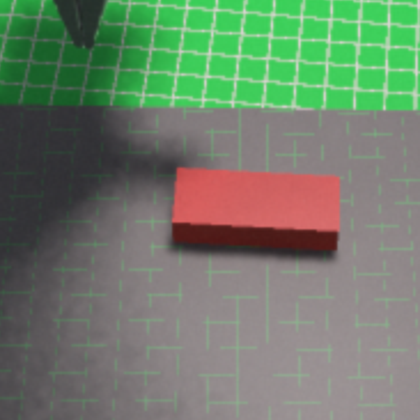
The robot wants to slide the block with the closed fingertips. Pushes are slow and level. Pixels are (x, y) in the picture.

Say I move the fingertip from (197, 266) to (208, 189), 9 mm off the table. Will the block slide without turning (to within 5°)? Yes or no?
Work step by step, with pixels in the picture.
In the picture, it goes mostly up.
The center of mass is at (256, 209).
The push's line passes left of the center of mass.
Pushing up, left of the center of mass, turns it clockwise.
Answer: No
